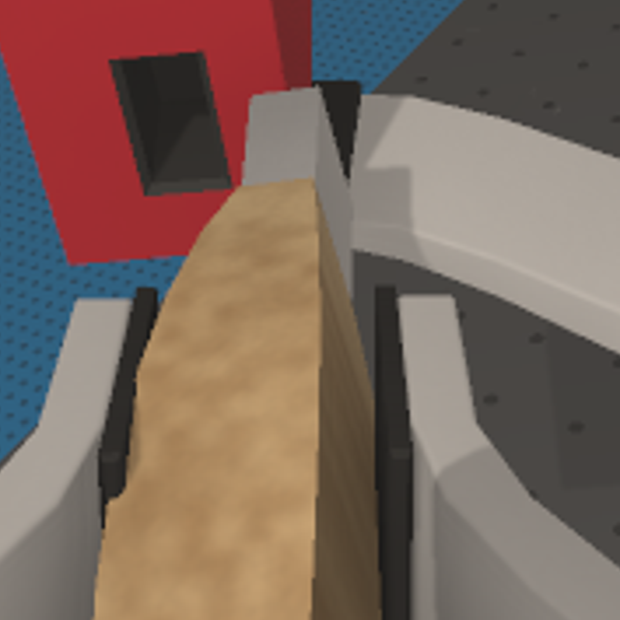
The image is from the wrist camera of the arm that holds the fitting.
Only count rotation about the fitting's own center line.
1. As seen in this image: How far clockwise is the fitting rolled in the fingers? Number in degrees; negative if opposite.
-12
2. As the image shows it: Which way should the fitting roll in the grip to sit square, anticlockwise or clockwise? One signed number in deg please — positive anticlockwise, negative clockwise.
-12
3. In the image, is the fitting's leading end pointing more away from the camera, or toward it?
away
